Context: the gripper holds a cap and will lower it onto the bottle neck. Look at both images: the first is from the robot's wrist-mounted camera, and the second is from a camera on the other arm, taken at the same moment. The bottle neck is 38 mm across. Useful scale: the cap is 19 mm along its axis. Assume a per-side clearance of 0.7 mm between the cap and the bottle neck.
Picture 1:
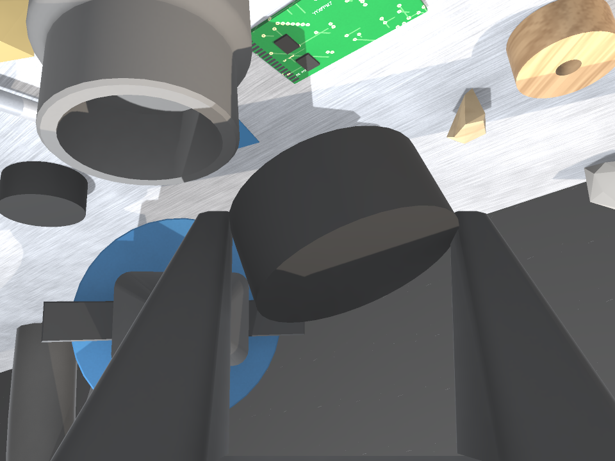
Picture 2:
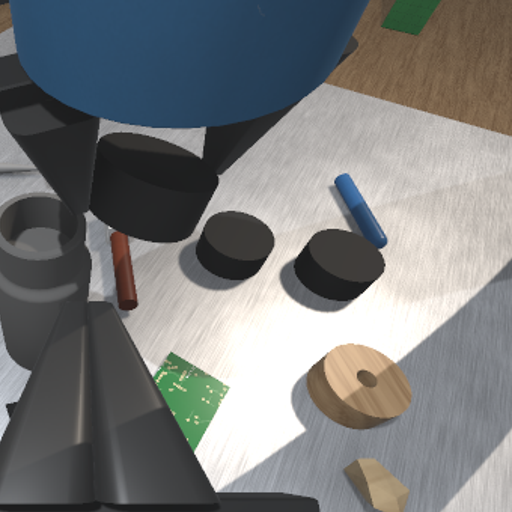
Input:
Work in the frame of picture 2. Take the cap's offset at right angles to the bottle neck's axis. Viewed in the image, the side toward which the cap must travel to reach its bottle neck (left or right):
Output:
Left

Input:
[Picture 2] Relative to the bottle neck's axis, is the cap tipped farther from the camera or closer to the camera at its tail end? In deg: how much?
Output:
farther, 12.9 degrees

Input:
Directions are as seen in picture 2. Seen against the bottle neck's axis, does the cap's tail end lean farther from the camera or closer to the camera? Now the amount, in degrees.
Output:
farther, 12.9 degrees

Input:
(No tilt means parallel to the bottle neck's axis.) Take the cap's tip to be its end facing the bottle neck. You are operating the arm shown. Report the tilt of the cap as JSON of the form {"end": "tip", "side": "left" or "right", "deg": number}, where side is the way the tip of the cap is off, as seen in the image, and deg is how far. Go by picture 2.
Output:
{"end": "tip", "side": "left", "deg": 11.0}

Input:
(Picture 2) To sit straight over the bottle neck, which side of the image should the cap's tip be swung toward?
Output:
Right
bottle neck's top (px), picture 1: (143, 143)
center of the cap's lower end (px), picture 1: (324, 196)
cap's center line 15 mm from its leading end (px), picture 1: (351, 254)
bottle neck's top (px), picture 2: (38, 222)
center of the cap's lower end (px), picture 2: (138, 209)
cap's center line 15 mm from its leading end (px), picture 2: (154, 171)
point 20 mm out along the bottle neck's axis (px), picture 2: (36, 180)
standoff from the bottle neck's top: 8.8 mm
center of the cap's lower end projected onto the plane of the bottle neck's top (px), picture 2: (135, 226)
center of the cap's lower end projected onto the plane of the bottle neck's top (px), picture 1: (320, 160)
